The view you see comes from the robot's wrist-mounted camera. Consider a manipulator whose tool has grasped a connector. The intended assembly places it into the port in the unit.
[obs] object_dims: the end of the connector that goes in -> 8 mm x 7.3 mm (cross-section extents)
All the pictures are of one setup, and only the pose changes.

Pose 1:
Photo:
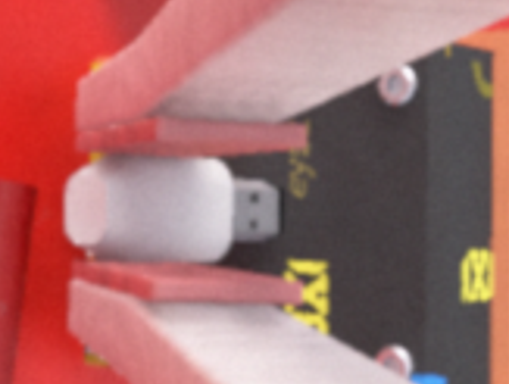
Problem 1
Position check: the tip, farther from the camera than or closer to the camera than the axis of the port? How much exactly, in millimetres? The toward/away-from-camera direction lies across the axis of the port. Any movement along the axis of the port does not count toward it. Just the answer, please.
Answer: 0 mm
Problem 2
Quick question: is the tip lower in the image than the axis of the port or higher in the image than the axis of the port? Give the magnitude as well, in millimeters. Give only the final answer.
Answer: 0 mm
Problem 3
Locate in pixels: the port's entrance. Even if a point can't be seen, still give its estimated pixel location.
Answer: (260, 210)
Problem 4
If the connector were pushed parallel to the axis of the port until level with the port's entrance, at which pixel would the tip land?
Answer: (259, 210)

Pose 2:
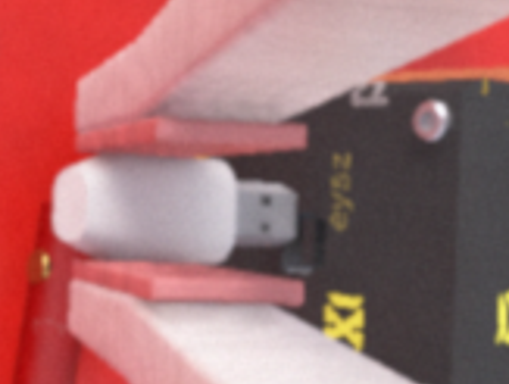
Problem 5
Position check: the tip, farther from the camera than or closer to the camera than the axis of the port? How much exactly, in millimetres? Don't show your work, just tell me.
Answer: closer, 1 mm
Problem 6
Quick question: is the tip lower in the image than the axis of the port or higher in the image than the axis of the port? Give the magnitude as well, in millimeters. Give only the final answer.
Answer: higher, 4 mm
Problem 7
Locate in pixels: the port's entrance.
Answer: (304, 242)
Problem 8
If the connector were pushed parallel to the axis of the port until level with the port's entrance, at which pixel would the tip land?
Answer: (309, 216)

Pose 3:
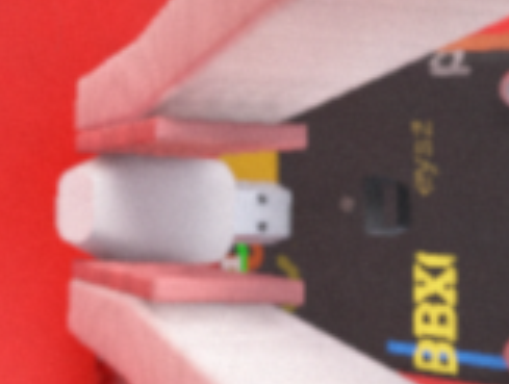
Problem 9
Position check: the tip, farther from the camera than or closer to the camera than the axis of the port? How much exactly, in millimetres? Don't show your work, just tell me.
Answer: farther, 4 mm
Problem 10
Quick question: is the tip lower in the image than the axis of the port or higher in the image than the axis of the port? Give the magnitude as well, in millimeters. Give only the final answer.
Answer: higher, 1 mm
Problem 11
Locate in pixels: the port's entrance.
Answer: (386, 205)
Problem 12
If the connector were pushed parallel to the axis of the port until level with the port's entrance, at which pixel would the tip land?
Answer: (363, 202)

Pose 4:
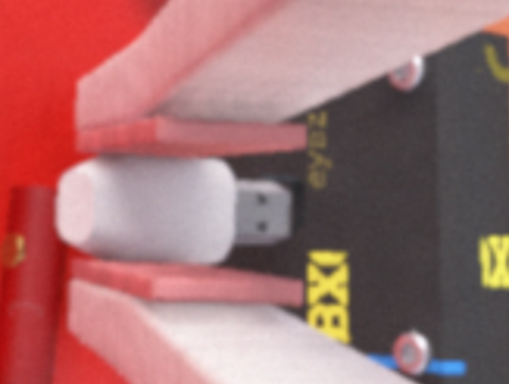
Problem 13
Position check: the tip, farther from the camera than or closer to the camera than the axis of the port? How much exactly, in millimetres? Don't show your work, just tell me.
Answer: closer, 1 mm
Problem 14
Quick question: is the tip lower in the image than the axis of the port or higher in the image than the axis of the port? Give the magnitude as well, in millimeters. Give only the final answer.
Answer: lower, 1 mm
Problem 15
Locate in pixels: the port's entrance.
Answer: (282, 204)
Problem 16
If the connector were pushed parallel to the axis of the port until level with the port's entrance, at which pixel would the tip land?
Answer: (288, 214)

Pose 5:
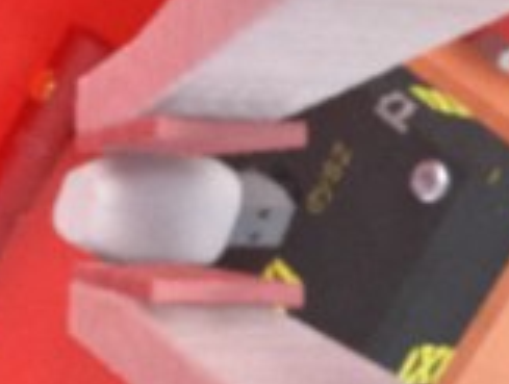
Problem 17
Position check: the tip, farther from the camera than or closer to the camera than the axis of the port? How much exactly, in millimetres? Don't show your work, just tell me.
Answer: closer, 3 mm
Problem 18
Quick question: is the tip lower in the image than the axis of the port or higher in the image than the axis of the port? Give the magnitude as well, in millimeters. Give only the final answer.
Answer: lower, 2 mm
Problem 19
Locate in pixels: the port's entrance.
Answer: (278, 198)
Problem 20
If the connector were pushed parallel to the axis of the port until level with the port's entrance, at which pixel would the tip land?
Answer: (293, 216)
